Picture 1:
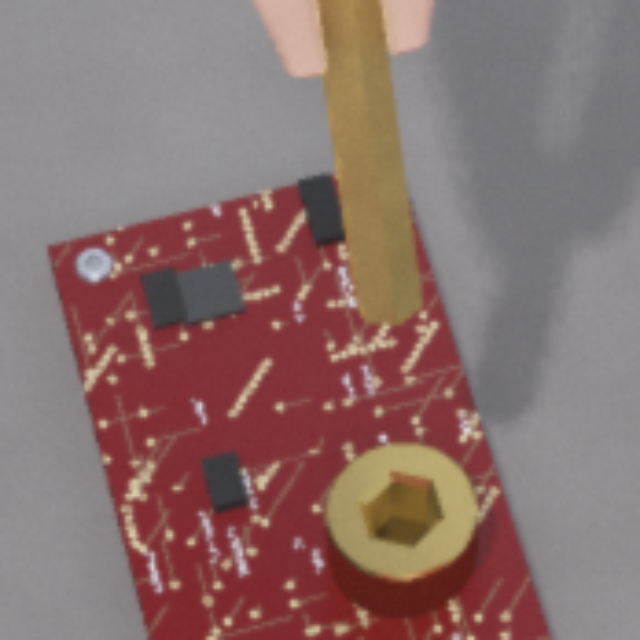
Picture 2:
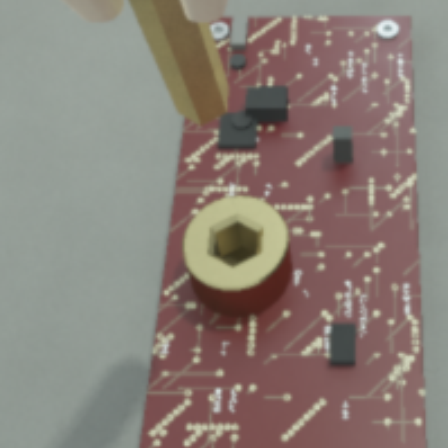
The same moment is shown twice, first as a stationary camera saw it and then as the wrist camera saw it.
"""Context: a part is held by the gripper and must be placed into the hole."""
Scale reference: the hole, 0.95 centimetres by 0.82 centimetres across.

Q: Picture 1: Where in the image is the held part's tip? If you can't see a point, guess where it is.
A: (389, 305)
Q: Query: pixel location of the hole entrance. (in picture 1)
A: (401, 508)
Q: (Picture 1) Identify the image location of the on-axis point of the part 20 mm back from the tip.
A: (372, 186)
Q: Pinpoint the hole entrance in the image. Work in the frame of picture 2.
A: (235, 239)
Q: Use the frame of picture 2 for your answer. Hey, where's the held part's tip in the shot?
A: (203, 100)
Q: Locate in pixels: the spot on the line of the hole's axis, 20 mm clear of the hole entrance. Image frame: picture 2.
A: (224, 181)
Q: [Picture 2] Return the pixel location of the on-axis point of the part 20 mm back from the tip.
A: (185, 49)
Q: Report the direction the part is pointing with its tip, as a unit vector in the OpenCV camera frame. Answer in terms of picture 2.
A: [0.00, 0.43, 0.90]
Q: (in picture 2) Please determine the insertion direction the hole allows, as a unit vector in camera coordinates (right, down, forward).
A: [0.02, 0.67, 0.74]
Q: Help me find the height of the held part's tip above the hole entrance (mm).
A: 47.5
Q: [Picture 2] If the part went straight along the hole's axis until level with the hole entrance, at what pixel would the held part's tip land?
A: (234, 254)
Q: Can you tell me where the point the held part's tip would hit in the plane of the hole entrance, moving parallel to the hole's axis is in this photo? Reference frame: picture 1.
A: (394, 489)
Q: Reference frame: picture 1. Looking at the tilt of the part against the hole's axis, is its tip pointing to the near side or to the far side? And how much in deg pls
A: 16 degrees to the near side
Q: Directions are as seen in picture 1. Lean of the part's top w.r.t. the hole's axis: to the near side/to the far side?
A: far side
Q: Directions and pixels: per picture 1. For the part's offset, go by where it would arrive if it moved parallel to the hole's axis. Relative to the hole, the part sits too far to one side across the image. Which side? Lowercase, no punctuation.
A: left
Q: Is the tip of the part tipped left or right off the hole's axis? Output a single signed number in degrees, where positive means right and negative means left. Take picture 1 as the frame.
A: +5
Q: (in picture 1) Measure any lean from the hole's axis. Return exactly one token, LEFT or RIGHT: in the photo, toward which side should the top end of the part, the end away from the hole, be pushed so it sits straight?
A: RIGHT
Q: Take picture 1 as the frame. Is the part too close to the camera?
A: No.
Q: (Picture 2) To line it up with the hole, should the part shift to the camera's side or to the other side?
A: the other side
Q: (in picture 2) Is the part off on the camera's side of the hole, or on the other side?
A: the camera's side
